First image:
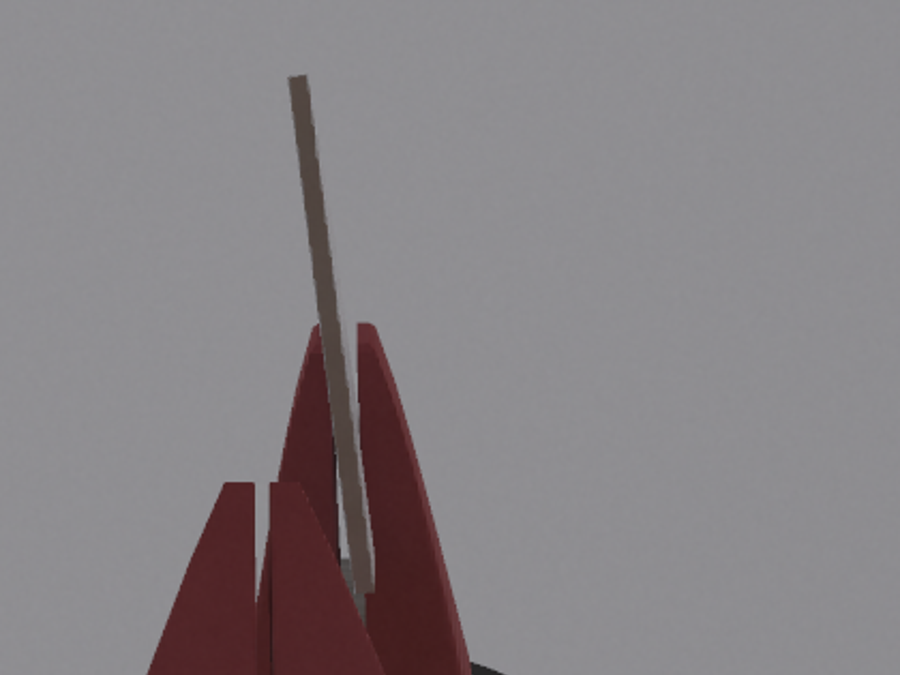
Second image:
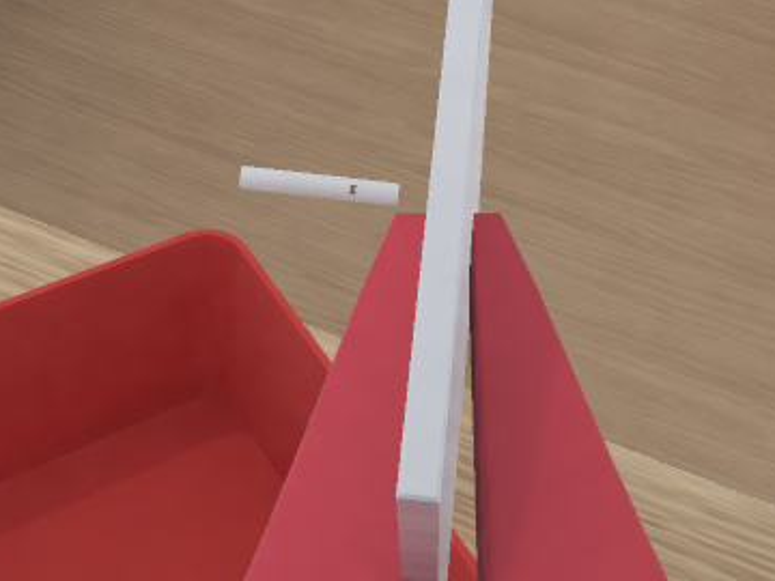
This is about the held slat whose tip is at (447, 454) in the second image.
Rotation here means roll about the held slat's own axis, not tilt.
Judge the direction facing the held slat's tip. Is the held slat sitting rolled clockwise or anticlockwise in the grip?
anticlockwise
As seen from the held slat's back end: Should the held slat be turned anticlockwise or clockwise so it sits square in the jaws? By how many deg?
6° anticlockwise
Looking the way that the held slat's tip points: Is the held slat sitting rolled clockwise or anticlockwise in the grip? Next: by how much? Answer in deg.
6° clockwise
